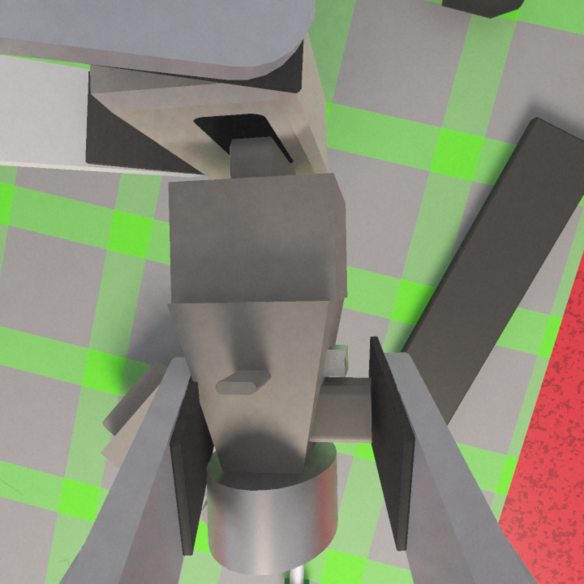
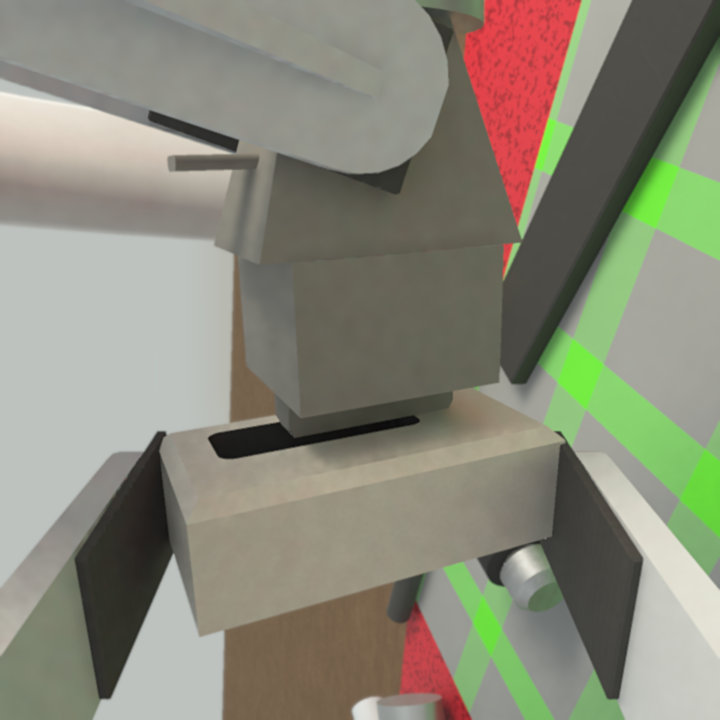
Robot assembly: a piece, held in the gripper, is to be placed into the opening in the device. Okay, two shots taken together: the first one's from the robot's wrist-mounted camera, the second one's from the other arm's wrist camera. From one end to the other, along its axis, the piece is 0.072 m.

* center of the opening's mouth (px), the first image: [250, 144]
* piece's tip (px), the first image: [267, 157]
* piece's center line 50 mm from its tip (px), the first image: [272, 411]
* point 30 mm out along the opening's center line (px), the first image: [254, 311]
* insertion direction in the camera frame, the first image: [-0.02, -1.00, -0.02]
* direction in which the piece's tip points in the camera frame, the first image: [-0.02, -1.00, -0.01]
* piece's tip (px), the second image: [366, 415]
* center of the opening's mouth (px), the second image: [316, 428]
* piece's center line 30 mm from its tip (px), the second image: [361, 230]
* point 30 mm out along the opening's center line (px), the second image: [307, 236]
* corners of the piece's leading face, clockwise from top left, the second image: [280, 422], [428, 396], [449, 408], [294, 437]
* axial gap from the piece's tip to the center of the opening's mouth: 0 mm
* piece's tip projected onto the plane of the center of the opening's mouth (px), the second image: [366, 416]
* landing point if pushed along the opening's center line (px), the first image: [267, 156]

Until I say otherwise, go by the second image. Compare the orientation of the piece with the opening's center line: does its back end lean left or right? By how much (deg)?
0 degrees

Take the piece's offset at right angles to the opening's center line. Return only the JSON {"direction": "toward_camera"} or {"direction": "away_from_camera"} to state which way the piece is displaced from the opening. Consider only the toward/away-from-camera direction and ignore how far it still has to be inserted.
{"direction": "away_from_camera"}

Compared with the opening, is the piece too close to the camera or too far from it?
Too far

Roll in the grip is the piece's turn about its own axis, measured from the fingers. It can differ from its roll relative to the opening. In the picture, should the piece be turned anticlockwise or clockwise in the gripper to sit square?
clockwise

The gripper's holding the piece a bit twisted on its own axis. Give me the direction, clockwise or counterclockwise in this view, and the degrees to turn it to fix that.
Clockwise, 9°

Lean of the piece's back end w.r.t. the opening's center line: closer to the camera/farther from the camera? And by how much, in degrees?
0 degrees
